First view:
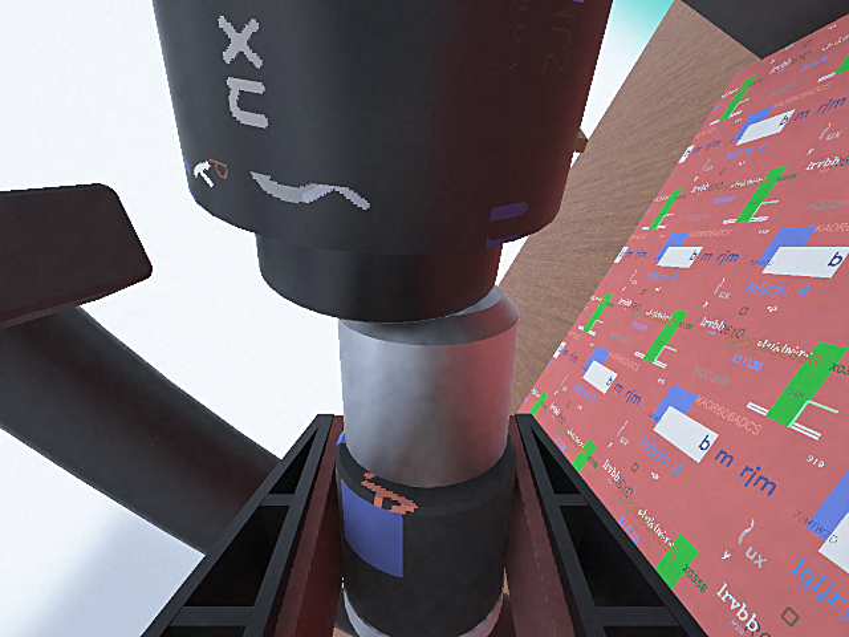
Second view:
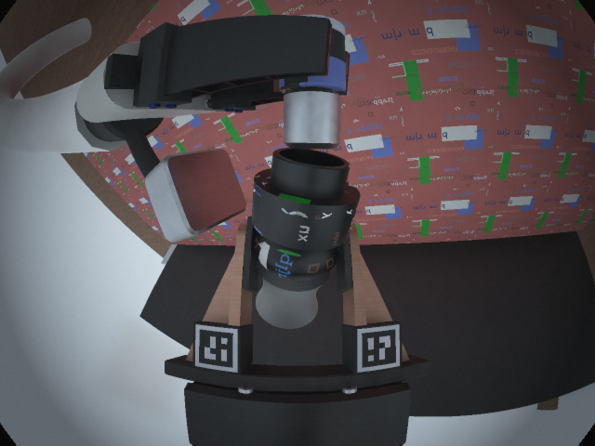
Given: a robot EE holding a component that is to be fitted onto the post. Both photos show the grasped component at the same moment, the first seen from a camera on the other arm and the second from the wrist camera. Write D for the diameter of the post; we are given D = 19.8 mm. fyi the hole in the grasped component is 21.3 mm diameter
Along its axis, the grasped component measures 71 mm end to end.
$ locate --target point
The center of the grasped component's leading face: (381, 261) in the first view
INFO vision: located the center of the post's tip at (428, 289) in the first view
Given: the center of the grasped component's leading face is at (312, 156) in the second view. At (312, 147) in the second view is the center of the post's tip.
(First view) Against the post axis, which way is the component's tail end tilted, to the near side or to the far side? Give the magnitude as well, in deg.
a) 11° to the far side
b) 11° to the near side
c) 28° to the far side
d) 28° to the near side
b
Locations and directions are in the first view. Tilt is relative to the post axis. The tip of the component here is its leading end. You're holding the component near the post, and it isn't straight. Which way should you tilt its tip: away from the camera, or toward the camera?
toward
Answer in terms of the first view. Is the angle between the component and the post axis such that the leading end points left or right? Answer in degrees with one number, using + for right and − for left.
-4
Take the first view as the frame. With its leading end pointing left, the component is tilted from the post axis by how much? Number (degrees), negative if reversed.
4
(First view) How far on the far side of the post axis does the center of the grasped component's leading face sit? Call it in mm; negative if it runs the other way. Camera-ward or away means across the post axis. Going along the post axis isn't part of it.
2.1
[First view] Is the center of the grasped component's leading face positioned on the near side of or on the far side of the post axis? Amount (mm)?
2.1 mm to the far side
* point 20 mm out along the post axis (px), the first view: (432, 81)
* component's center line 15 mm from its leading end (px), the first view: (387, 112)
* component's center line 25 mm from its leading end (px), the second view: (300, 222)
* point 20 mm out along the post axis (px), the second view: (311, 202)
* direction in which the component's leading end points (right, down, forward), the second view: [0.14, -0.86, -0.50]
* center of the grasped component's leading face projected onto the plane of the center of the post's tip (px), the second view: (312, 148)
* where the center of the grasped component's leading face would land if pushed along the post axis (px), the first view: (381, 283)
